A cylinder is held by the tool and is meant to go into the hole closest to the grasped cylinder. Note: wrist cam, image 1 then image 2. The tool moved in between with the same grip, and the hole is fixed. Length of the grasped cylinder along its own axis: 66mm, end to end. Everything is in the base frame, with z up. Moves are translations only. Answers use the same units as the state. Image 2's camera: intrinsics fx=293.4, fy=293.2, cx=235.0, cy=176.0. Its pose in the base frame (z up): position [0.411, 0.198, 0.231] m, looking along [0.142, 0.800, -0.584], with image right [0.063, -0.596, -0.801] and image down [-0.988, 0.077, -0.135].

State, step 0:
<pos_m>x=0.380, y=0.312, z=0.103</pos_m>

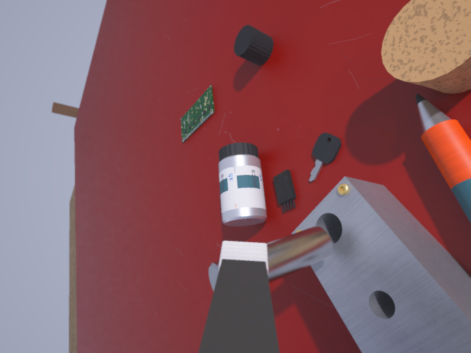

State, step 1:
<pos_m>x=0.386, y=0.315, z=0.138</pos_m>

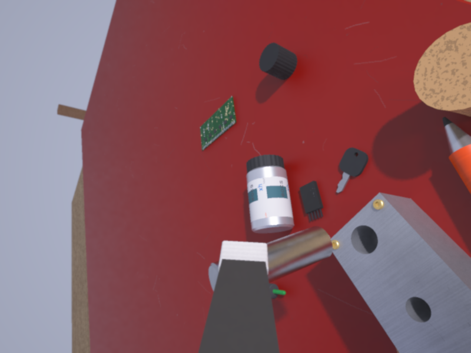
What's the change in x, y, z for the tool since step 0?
x=0.006, y=0.003, z=0.035
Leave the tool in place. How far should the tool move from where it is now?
x=0.000, y=0.000, z=0.000
